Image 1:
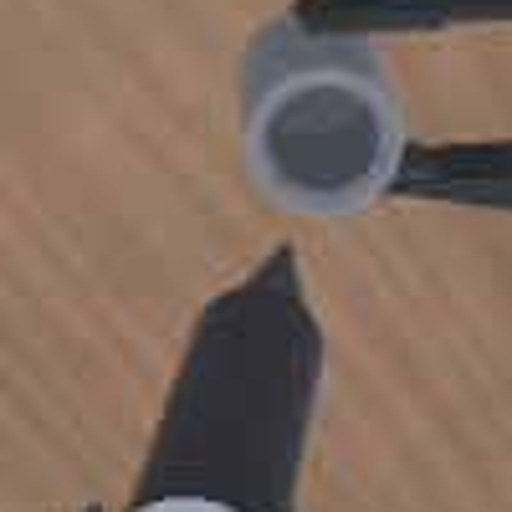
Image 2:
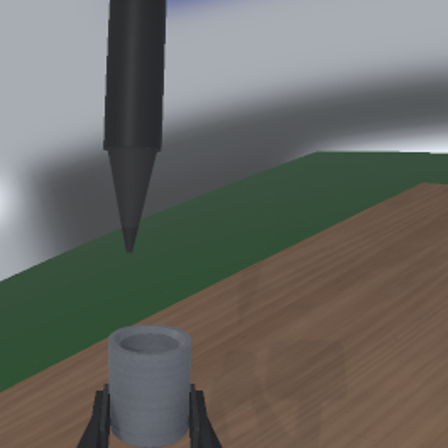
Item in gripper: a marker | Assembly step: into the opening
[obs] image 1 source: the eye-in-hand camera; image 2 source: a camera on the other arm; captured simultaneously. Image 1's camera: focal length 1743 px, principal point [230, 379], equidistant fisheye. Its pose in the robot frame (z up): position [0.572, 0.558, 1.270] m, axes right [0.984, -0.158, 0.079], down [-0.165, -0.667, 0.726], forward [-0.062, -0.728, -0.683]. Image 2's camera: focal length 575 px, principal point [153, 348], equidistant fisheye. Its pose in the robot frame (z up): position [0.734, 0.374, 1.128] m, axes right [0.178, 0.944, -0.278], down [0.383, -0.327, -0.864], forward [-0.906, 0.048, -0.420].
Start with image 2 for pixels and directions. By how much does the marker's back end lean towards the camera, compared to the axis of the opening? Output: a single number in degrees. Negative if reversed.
-10
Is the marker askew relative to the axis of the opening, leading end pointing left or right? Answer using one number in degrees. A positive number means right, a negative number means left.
-2
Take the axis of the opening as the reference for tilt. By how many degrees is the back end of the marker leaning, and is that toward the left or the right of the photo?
2°, toward the right.
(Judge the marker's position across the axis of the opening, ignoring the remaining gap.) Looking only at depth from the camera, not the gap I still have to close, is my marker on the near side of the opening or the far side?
It's on the far side.
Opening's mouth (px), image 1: [323, 144]
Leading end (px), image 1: [285, 249]
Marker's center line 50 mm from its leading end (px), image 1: [236, 418]
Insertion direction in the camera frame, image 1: [-0.03, -0.50, 0.86]
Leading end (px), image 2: [129, 252]
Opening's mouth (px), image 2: [149, 338]
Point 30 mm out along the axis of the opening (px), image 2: [149, 241]
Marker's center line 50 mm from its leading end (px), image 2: [134, 89]
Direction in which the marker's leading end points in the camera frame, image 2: [-0.03, 0.98, 0.22]
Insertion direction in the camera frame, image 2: [0.00, 0.92, 0.39]
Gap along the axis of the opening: 24.8 mm
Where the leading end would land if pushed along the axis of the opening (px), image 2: [130, 330]
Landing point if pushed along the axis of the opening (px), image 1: [276, 180]
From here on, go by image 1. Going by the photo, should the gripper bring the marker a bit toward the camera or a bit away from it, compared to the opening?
A bit toward the camera, 4.8 mm.
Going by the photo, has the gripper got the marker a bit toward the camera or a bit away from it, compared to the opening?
A bit away from the camera, 4.8 mm.
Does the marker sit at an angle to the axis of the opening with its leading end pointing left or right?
Right
